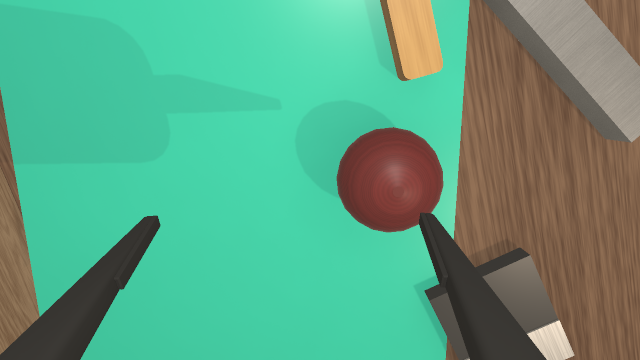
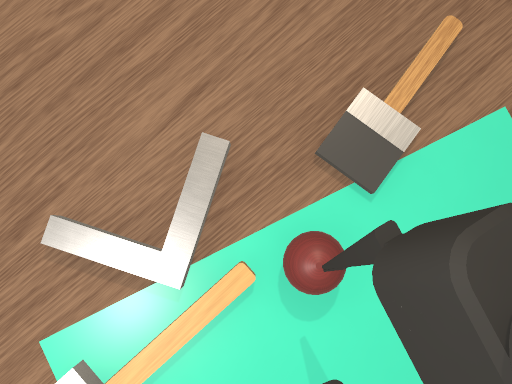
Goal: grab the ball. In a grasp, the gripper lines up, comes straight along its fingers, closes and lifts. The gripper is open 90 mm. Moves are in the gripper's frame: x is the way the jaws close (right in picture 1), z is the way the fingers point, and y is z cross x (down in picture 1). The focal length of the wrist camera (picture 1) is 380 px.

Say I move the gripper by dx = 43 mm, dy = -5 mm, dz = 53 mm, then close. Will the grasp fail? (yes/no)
yes

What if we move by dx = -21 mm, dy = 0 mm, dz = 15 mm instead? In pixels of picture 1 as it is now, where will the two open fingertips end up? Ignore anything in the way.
(118, 196) and (353, 193)

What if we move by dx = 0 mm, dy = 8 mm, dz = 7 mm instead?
(171, 226) and (412, 224)

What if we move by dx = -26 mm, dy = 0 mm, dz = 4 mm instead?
(90, 214) and (342, 211)

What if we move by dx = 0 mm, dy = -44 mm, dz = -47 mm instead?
(8, 186) and (503, 180)
